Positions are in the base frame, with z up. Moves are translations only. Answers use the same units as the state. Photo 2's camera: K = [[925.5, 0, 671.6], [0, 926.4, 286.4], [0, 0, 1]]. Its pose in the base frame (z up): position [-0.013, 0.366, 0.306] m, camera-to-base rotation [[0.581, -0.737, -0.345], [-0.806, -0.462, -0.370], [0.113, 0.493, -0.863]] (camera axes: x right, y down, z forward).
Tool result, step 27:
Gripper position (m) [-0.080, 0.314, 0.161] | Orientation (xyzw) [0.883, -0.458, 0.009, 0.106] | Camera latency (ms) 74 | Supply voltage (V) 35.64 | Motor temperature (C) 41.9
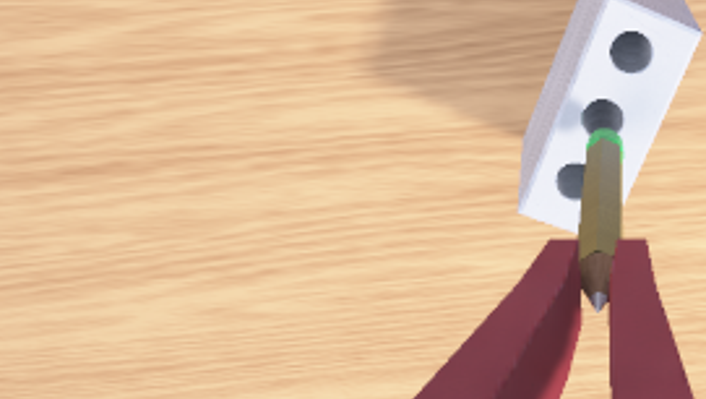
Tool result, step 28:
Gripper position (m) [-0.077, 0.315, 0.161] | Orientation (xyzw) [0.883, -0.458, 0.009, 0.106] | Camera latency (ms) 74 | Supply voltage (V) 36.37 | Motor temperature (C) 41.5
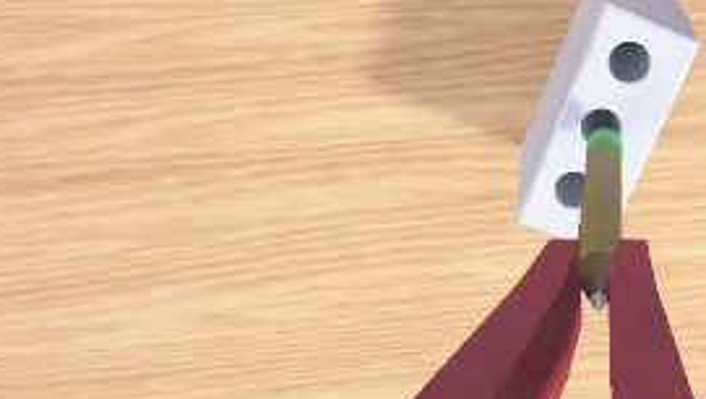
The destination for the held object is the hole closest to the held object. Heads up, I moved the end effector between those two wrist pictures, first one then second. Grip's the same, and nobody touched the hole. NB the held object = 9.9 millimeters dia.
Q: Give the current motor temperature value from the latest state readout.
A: 41.5 C
